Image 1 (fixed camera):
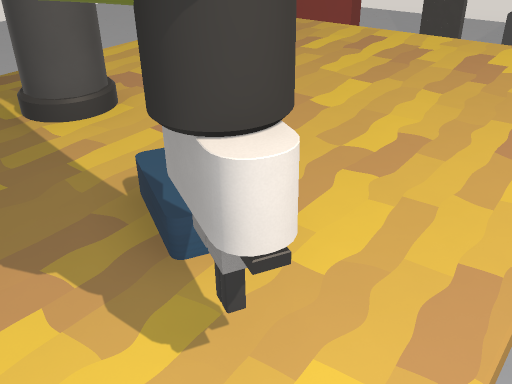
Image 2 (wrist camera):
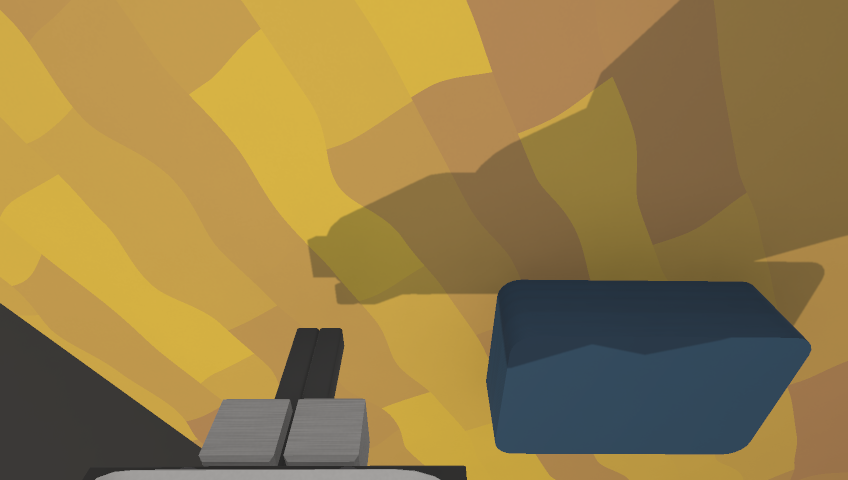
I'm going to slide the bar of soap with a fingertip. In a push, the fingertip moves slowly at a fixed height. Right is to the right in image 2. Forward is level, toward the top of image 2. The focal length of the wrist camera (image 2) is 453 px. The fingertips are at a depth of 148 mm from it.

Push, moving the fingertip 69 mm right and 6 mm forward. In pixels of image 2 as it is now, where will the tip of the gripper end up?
(535, 323)

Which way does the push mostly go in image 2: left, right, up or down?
right

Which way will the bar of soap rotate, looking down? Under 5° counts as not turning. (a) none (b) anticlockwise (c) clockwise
c

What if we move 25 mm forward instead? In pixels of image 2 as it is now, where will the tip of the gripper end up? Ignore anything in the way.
(310, 277)
